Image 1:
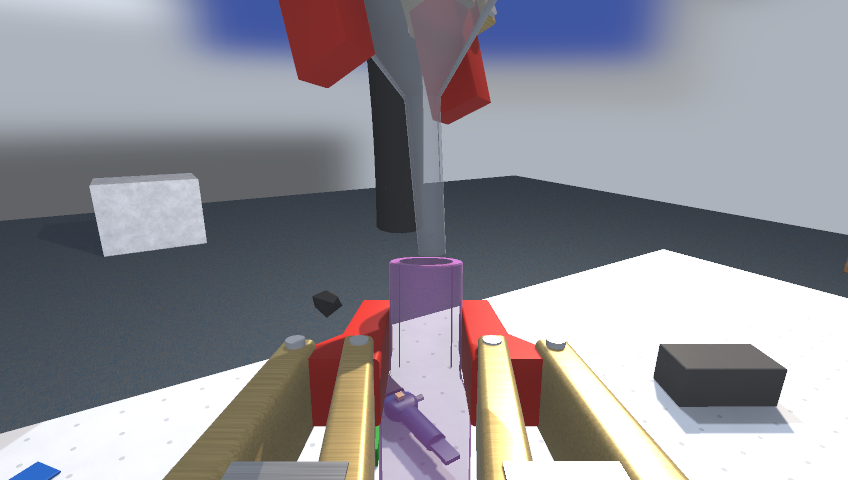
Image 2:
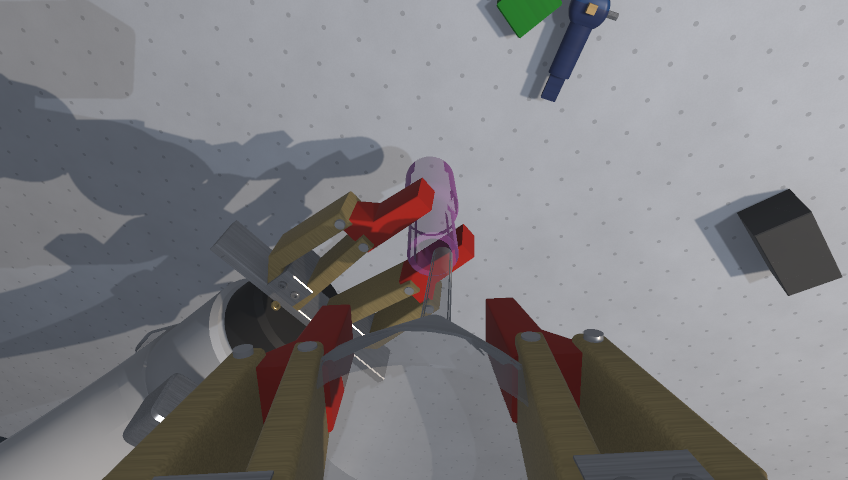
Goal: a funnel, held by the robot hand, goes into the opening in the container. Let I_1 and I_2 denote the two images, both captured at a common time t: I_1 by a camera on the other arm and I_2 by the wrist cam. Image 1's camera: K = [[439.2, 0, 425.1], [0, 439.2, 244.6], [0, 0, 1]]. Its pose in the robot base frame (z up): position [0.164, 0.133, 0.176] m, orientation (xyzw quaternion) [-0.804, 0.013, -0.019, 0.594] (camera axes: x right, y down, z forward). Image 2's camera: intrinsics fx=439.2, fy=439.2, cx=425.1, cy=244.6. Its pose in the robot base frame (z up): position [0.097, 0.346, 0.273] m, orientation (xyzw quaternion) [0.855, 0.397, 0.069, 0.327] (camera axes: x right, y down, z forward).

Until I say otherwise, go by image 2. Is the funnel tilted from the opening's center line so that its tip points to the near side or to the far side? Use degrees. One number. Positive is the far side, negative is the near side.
1.1
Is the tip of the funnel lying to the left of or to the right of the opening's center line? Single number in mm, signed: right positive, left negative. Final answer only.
4
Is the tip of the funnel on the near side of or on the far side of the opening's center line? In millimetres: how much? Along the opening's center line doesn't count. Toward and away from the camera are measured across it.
1 mm to the near side
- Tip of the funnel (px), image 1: [432, 253]
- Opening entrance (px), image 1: [426, 261]
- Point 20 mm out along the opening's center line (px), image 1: [426, 192]
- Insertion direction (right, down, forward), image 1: [-0.01, 1.00, 0.10]
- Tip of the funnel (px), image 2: [442, 255]
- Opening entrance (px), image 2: [432, 255]
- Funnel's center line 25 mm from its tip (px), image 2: [438, 290]
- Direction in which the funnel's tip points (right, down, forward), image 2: [0.09, -0.49, 0.87]
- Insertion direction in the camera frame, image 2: [-0.01, -0.51, 0.86]
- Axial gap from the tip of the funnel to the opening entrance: 2 mm
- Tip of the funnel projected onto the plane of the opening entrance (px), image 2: [442, 253]
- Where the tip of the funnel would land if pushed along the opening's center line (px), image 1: [432, 259]
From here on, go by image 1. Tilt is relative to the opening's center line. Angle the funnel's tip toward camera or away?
toward
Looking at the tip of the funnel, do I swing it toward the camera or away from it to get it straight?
Toward
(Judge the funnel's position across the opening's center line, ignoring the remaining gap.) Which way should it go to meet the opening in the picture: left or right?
Left
